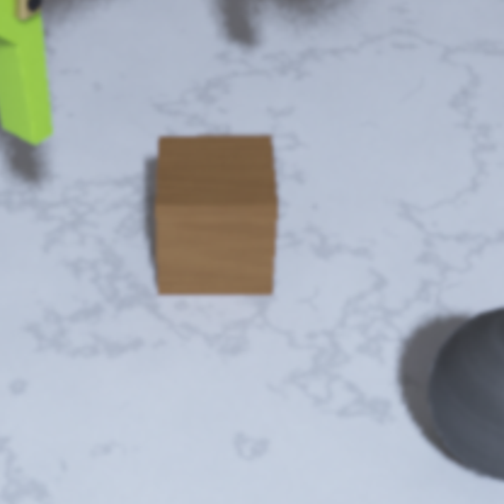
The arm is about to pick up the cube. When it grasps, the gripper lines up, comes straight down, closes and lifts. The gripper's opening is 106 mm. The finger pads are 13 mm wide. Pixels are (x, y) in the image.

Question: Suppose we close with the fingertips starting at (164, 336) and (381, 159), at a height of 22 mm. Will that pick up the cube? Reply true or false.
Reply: false
